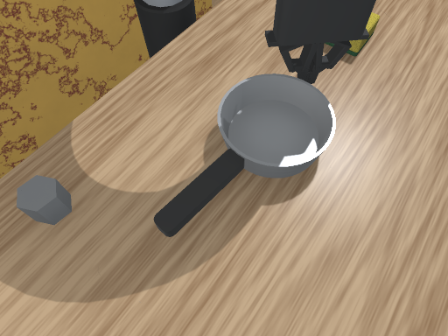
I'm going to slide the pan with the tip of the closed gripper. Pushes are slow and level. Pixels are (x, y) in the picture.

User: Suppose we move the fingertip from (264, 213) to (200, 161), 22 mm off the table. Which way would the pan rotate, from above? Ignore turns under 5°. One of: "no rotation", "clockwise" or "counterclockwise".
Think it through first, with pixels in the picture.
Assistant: In the picture, it goes mostly left.
The center of mass is at (269, 134). Projected to the push's height, it's at (270, 129).
The push's line passes below the center of mass.
Pushing left, below the center of mass, turns it clockwise.
Answer: clockwise
